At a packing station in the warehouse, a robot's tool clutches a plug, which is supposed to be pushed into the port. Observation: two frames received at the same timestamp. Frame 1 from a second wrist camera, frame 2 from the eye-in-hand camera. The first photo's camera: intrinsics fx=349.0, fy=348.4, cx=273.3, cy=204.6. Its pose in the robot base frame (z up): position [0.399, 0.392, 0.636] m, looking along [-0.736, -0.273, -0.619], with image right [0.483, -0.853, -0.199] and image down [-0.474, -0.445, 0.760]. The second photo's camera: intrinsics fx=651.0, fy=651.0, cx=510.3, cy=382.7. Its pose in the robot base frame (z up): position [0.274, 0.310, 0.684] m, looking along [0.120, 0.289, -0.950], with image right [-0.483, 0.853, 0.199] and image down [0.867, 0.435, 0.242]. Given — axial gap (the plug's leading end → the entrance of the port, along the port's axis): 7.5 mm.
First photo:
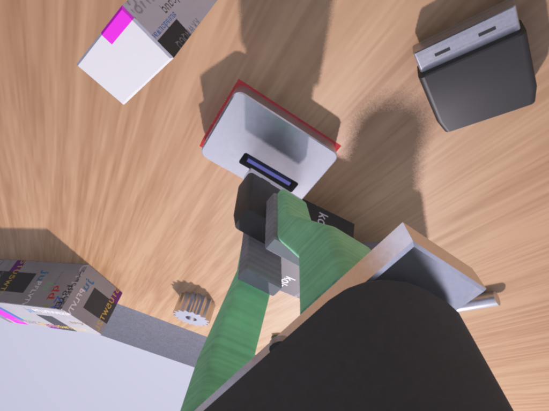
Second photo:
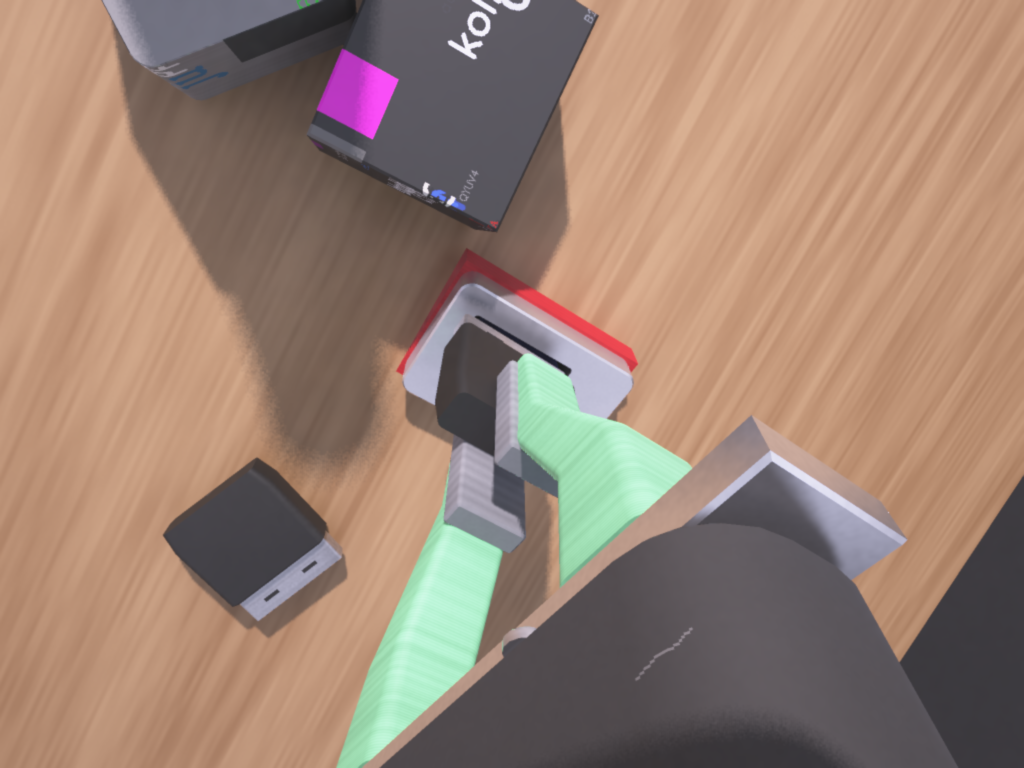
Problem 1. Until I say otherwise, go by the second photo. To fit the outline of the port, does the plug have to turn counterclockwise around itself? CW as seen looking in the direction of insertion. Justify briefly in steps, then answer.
Across its leading end, its midline runs from (459, 321) to (558, 381)
Matched to the port, that would run from (458, 322) to (559, 380)
So it's rolled about 2° clockwise
So: Yes
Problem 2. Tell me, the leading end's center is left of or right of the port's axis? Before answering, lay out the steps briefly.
Leading end at (510, 352), port at (519, 352)
Gap along the axis ≈ 7.5 mm
Pushed straight in, it lands at (509, 339)
Its miss has a component of 8.7 px left
Scale that way ≈ 3.94 px/mm
Offset = 8.7 / 3.94 = 2.2 mm
So: Left
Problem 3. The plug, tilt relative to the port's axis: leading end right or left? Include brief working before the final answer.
Leading end at (510, 352)
10 mm back along its center line: (510, 374)
If it were straight, that would be at (511, 372)
The difference has a component of 1.6 px left
At about 4.36 px/mm, that's 1.6 / 4.36 = 0.4 mm
Its back end leans asin(0.4 / 10) = 2° that way, so its leading end points right
So: Right
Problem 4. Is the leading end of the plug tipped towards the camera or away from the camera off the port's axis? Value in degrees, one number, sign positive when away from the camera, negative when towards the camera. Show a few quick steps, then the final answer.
If it were straight, the plug would be seen about 27° from end-on
It's seen about 30° from end-on
Its back end leans 30 - 27 = 3° away from the camera, so its leading end points towards the camera
So: -3
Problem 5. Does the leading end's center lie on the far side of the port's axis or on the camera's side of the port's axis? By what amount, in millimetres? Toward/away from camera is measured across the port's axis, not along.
Camera's side, 3.9 mm
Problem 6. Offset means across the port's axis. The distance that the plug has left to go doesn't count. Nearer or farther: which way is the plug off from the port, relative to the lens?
Nearer
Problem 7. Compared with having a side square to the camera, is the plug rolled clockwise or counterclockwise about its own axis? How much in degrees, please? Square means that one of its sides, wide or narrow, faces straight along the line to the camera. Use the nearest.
Clockwise, 35 deg
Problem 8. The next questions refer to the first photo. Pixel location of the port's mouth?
(269, 173)
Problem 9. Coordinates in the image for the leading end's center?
(274, 188)
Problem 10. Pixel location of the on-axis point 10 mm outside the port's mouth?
(268, 184)
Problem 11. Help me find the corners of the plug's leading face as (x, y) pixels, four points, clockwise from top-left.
(250, 167), (303, 200), (295, 208), (243, 177)
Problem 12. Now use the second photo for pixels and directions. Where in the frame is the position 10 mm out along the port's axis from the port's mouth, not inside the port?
(521, 370)
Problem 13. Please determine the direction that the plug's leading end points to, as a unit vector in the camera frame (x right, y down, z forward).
[0.00, -0.54, 0.84]
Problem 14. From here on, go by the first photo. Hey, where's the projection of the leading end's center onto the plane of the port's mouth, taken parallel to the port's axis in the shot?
(274, 180)
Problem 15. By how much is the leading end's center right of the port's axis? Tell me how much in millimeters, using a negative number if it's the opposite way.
+2.7
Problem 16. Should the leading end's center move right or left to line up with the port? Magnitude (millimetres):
Left, 2.7 mm
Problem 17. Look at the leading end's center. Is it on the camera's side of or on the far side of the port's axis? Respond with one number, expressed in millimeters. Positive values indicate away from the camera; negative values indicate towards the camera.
+3.6
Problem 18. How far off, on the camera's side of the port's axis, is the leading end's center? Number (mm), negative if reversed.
-3.6
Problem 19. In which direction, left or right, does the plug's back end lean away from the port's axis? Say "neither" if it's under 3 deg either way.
neither
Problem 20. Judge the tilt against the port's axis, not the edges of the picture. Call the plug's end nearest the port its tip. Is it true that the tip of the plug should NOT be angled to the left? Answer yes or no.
yes
